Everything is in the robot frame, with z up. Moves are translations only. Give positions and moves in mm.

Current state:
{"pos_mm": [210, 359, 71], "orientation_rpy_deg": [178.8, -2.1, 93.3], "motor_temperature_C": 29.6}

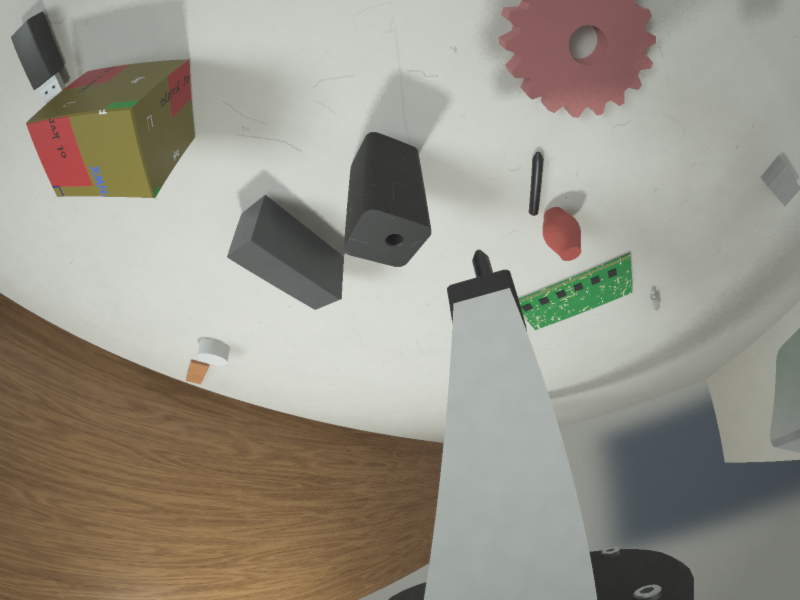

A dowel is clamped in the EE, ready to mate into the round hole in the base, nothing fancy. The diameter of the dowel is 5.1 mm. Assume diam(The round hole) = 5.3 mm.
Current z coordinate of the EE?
71
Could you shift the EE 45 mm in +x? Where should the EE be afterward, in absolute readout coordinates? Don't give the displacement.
[255, 359, 71]
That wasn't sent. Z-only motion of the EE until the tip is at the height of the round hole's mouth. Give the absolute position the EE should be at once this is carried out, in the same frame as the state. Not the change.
[210, 359, 62]
